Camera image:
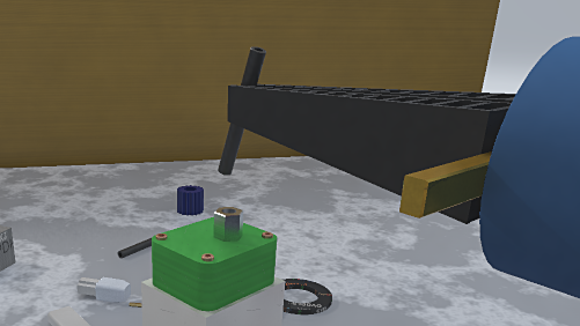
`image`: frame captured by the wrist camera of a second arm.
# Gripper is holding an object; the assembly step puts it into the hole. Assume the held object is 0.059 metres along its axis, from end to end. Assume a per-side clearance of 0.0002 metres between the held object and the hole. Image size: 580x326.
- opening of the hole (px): (228, 211)
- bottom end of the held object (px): (224, 171)
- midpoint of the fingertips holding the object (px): (238, 102)
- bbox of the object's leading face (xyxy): [217, 167, 231, 175]
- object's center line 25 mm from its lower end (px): (237, 123)
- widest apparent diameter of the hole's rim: 15 px
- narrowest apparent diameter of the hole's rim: 5 px
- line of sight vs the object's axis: 61°
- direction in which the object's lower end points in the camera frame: [-0.22, 0.77, 0.60]

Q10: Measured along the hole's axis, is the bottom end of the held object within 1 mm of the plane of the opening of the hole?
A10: no
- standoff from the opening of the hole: 18.7 mm
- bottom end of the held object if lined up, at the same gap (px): (230, 173)
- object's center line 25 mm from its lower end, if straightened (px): (226, 118)
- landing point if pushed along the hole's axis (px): (223, 209)

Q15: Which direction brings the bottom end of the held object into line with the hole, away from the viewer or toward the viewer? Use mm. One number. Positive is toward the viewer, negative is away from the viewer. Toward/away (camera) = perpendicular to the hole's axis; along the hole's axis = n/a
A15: 2.6

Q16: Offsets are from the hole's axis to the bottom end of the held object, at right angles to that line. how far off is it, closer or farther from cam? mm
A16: farther, 2.6 mm

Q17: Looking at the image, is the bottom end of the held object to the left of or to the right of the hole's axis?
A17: left

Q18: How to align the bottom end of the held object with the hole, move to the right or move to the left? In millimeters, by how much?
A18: right, 2.6 mm

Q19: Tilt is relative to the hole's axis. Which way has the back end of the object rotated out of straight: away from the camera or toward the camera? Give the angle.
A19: Toward the camera, 14°

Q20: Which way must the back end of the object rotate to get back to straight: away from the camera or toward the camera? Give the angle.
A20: Away from the camera, 14°

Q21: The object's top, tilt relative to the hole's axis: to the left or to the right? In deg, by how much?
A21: right, 12°

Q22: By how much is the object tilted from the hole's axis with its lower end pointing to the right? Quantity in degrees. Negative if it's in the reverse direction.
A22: -12
